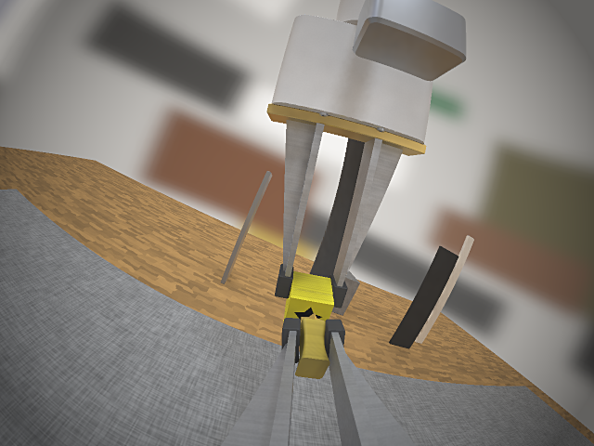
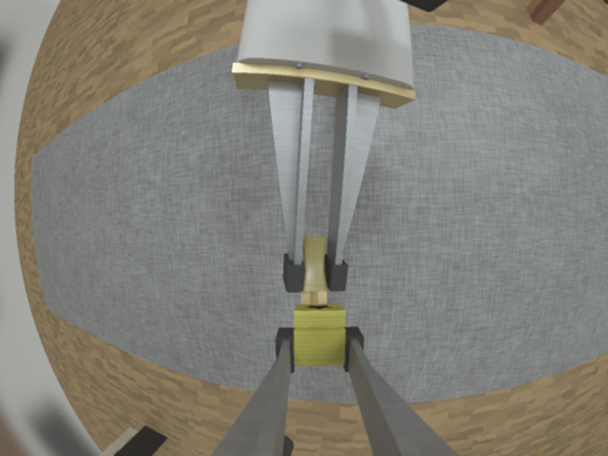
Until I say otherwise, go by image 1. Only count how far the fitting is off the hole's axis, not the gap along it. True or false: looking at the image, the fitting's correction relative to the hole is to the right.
False
